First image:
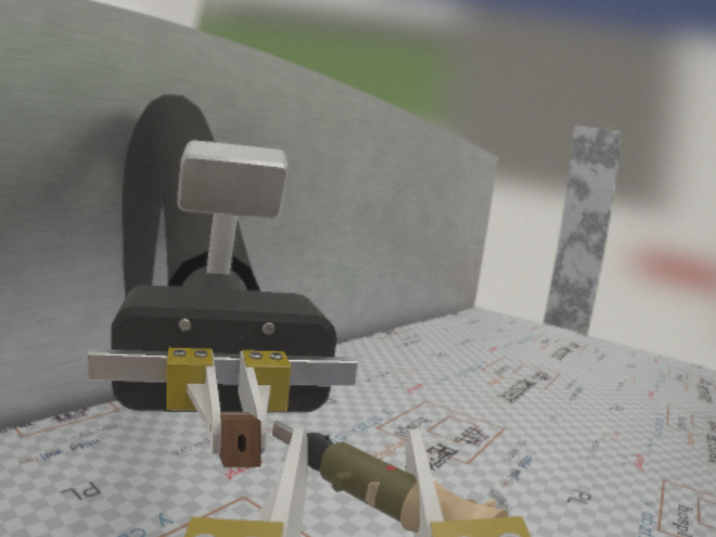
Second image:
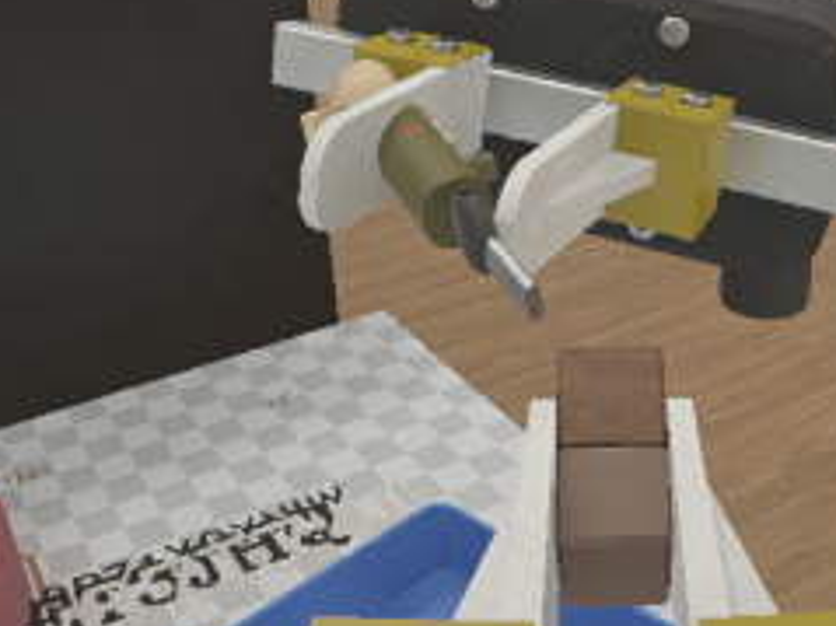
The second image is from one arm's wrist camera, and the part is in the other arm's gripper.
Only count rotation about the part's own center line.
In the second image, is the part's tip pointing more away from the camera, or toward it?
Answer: toward
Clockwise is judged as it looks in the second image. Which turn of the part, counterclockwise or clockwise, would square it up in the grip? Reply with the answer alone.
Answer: clockwise
